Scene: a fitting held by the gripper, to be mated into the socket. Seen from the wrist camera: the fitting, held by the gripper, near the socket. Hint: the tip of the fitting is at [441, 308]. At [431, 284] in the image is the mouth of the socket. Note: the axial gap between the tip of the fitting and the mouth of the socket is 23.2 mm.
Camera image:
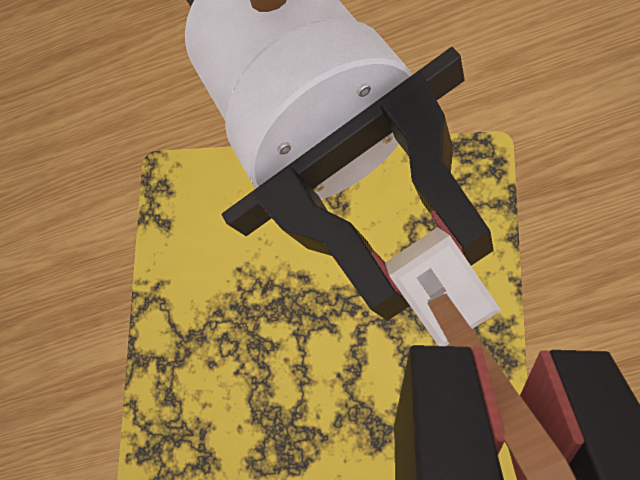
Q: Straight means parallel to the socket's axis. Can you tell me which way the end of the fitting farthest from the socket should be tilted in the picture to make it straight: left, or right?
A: Left

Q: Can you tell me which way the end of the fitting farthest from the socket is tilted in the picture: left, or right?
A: Right

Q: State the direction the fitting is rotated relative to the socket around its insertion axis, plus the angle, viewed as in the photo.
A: clockwise, 6.4°

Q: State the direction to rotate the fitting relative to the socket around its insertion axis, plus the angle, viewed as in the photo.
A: counterclockwise, 6.4°

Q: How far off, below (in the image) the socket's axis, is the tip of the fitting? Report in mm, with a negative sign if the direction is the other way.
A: 1

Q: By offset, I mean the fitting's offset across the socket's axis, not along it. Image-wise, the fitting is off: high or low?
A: Low

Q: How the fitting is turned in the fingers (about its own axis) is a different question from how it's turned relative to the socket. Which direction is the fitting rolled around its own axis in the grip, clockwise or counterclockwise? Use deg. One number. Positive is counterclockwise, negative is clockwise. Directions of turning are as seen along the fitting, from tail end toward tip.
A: 30.9

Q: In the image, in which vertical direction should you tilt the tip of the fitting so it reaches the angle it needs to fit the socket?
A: Down

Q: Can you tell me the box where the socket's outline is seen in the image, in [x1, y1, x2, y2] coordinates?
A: [416, 267, 446, 300]

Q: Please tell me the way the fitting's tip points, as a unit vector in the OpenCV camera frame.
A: [0.01, -0.21, 0.98]

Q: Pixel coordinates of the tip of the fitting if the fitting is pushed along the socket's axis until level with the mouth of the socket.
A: [428, 288]

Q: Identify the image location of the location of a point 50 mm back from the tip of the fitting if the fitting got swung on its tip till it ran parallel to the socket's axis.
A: [494, 391]
